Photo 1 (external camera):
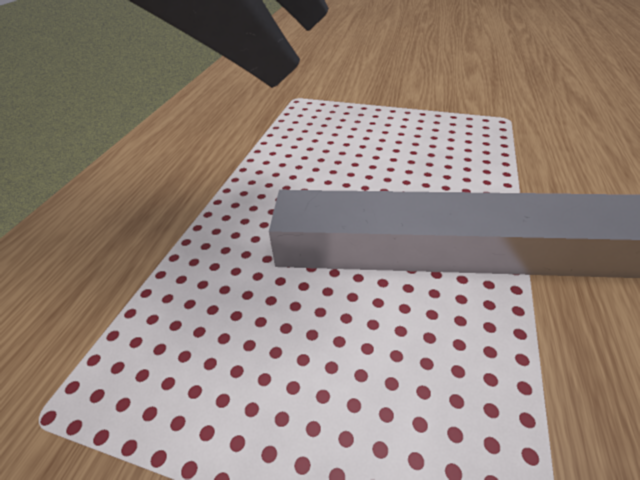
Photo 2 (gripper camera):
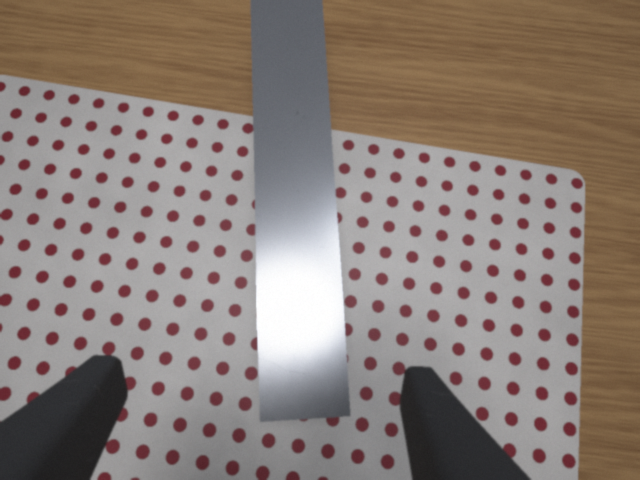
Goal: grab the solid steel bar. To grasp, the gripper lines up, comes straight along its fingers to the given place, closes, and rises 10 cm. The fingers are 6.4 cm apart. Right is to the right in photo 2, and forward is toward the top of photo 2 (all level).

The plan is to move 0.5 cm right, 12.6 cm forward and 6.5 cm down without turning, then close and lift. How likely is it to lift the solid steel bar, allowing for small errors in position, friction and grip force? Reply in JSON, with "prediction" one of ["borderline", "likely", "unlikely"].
{"prediction": "unlikely"}

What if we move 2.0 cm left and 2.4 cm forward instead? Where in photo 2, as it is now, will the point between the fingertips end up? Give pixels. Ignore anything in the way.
(184, 276)

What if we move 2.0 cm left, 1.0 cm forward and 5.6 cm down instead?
(226, 338)

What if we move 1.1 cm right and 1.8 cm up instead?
(313, 390)

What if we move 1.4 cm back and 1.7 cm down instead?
(269, 432)

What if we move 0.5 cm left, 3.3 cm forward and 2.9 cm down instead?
(259, 262)

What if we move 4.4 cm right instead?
(453, 381)

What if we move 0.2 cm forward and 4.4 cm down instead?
(277, 363)
